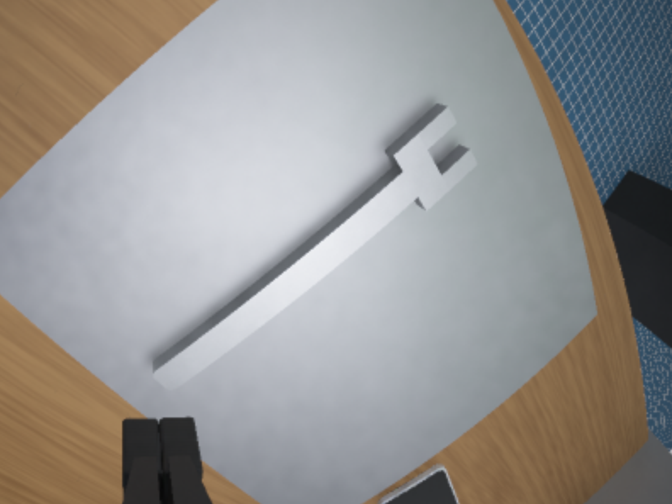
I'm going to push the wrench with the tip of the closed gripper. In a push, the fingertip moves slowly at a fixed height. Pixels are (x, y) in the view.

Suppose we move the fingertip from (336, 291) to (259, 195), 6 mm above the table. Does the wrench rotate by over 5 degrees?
Yes.
